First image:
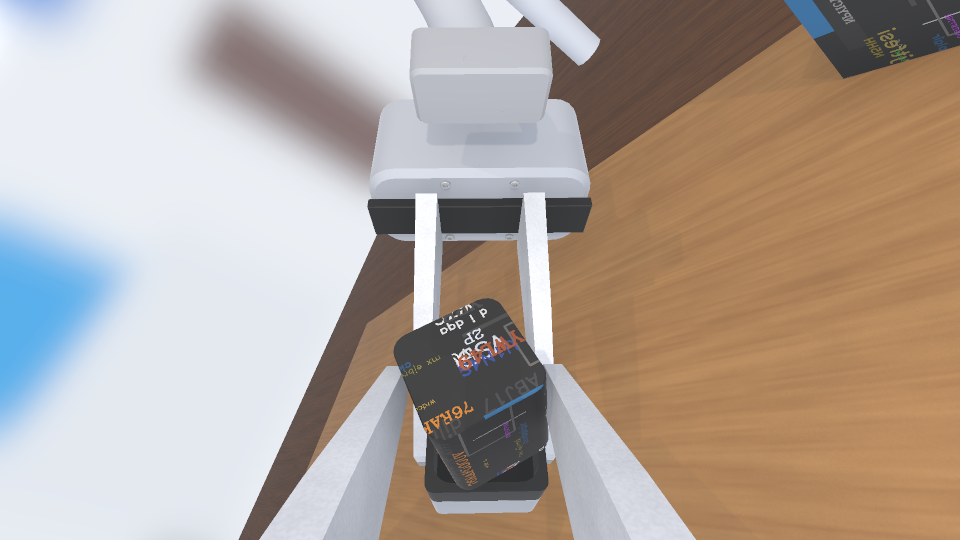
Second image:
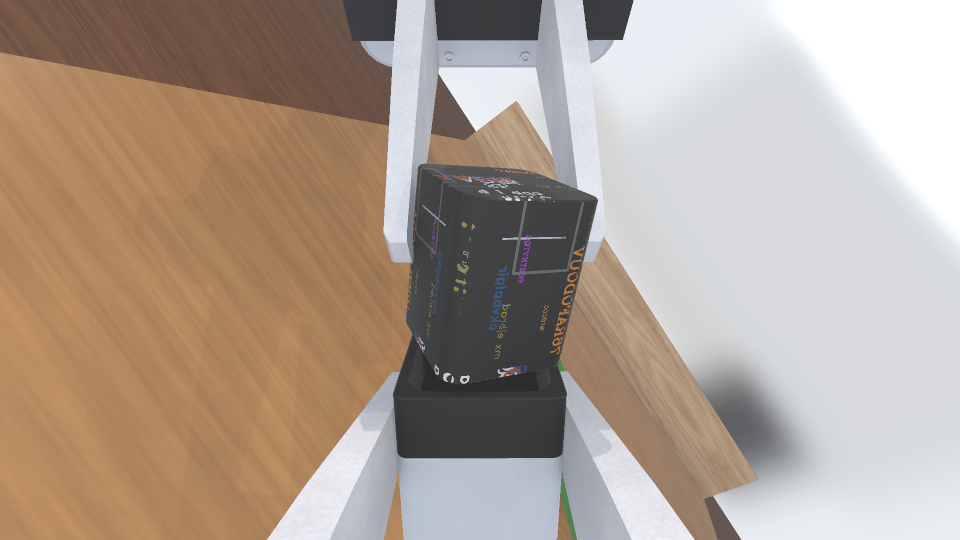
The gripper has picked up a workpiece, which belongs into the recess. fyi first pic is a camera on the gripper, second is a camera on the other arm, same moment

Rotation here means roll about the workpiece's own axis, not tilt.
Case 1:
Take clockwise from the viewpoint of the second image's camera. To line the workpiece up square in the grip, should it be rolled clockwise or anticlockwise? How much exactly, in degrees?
Clockwise, 25°
